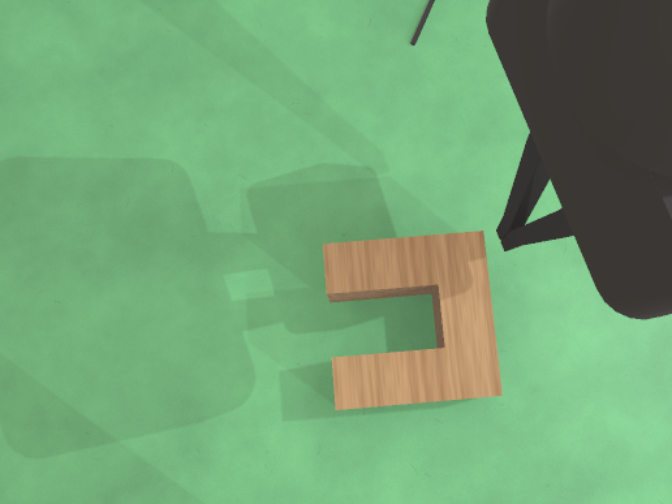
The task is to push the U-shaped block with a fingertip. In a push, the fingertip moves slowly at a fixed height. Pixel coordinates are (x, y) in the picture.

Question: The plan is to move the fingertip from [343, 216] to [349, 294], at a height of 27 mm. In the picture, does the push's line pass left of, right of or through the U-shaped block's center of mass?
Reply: Left of it

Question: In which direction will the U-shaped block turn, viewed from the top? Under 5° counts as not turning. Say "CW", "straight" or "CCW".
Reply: CCW
